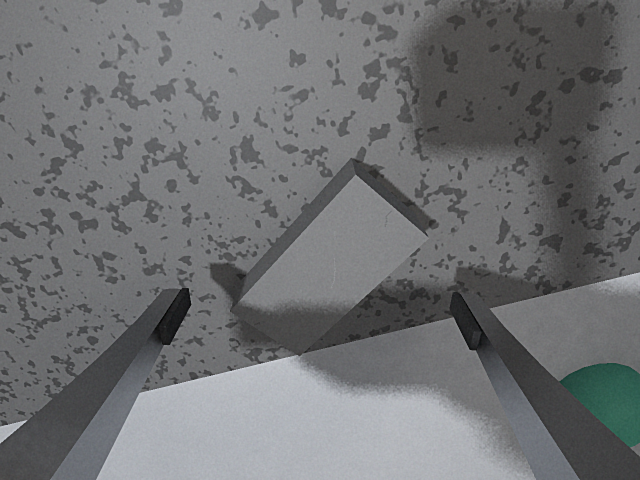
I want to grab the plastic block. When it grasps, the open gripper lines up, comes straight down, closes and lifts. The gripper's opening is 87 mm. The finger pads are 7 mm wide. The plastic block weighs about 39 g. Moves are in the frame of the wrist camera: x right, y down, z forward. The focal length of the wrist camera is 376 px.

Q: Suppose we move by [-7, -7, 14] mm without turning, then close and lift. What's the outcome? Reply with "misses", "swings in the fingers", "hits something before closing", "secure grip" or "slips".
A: secure grip

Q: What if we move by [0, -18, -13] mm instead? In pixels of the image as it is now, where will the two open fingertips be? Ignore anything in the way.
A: [175, 243] and [465, 248]

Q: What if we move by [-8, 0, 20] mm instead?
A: [186, 288] and [411, 291]

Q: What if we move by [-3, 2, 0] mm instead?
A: [180, 302] and [440, 306]

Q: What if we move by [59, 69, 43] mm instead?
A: [354, 435] and [548, 438]

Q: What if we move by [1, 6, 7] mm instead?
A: [200, 308] and [447, 312]
